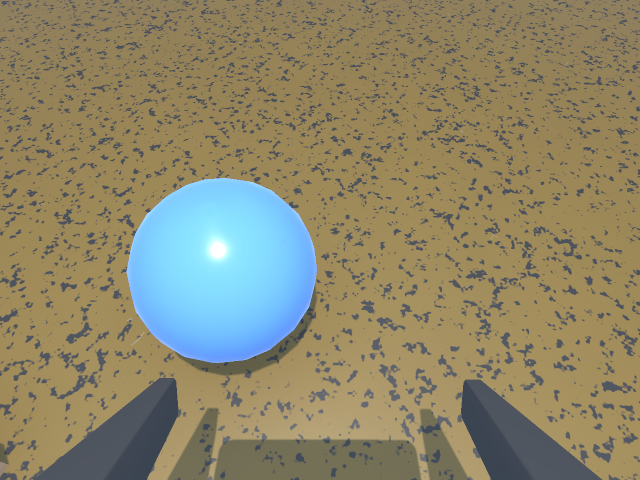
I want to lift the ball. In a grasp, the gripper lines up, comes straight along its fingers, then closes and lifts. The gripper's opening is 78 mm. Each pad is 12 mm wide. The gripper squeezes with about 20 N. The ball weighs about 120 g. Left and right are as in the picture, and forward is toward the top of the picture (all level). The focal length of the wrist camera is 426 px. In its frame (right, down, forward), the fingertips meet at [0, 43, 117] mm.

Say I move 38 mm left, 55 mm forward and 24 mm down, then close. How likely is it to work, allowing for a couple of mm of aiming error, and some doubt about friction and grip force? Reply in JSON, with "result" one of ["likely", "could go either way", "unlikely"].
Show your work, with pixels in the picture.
Open fingertips: [125, 272] and [321, 273]
Their height above the table: 40 mm
Way in: clear.
The fingers overlap it by 32 mm from their tips.
Width at the pads: 72 mm
Once gripped, the pads press on it about 10° from head-on.
Weight: about 120 g
Center of mass: [226, 269]
The pads can hold that.
Answer: {"result": "likely"}

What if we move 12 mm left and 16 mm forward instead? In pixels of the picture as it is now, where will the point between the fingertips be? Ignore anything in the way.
[278, 342]

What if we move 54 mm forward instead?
[319, 240]

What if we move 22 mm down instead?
[318, 417]
